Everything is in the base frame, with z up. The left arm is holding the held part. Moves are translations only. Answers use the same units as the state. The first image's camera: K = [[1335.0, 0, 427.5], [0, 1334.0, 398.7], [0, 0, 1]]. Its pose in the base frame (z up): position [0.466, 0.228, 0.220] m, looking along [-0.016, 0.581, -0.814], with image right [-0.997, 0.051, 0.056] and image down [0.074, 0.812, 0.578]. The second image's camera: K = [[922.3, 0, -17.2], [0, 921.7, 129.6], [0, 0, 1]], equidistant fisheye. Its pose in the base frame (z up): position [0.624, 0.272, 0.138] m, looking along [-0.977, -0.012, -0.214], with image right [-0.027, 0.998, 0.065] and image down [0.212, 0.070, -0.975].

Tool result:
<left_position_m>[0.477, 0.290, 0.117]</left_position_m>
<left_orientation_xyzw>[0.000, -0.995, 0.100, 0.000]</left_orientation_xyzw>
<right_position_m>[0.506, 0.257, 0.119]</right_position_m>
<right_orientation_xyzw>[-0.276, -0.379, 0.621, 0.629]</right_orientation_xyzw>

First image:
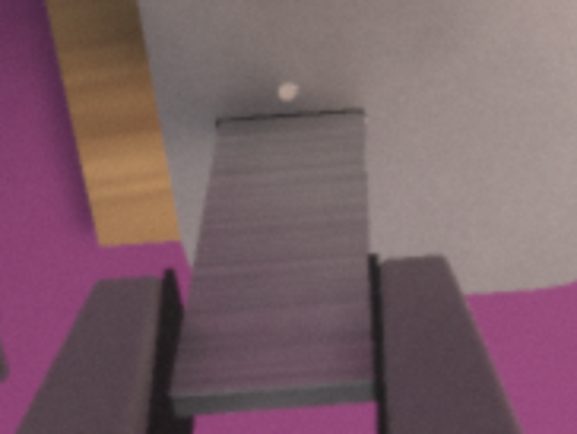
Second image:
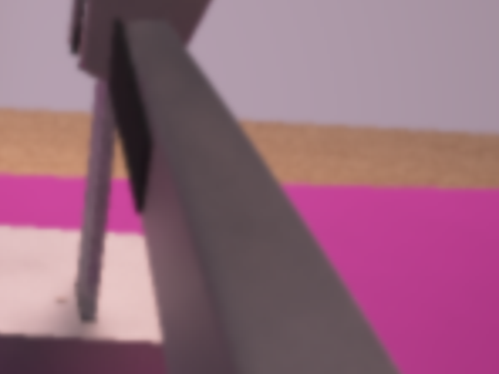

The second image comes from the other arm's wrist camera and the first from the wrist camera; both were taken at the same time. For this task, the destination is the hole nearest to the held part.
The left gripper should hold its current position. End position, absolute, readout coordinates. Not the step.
[0.477, 0.290, 0.117]
